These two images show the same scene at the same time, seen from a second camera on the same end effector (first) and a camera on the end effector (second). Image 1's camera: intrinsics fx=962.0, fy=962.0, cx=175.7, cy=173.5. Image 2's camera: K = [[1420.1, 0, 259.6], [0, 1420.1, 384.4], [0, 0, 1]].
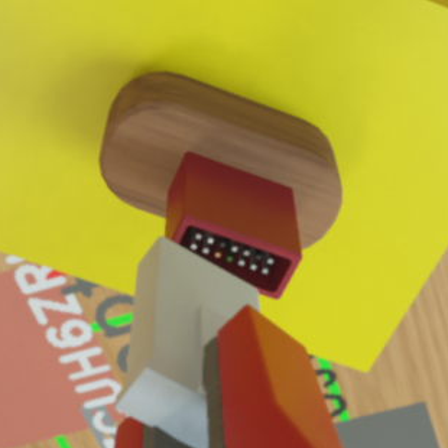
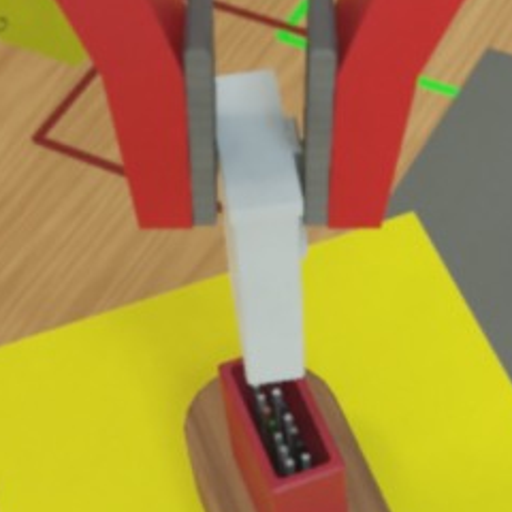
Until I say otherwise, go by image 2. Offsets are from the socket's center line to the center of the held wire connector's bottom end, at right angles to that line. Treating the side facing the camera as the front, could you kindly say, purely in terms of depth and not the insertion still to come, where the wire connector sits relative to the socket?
Behind it
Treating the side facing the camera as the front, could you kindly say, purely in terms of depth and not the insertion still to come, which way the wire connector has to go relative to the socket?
Toward the front
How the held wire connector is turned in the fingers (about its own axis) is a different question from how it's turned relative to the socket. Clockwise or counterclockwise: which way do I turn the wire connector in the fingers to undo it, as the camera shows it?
clockwise
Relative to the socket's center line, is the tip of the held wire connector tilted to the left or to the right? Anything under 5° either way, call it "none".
none
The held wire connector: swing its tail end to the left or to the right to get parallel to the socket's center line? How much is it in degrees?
left, 2°
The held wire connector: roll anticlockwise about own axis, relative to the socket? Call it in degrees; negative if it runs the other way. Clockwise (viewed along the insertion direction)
-12
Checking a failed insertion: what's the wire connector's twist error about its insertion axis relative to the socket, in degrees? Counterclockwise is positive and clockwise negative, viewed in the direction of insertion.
-12°
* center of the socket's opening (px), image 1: [232, 259]
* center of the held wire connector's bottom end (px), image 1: [198, 277]
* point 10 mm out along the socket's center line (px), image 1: [233, 298]
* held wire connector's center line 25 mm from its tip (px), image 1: [198, 394]
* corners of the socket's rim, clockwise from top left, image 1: [187, 223], [293, 260], [275, 293], [171, 258]
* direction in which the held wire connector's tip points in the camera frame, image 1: [0.02, -0.46, 0.89]
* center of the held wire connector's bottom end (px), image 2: [266, 323]
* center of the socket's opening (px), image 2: [279, 413]
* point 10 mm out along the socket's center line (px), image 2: [273, 364]
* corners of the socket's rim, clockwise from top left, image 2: [228, 367], [281, 349], [332, 461], [277, 481]
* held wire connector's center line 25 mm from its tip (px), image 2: [255, 172]
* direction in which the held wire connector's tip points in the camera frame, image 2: [0.05, 0.58, 0.82]
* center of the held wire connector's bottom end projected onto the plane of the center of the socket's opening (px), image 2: [272, 371]
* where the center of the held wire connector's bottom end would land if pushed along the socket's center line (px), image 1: [198, 240]
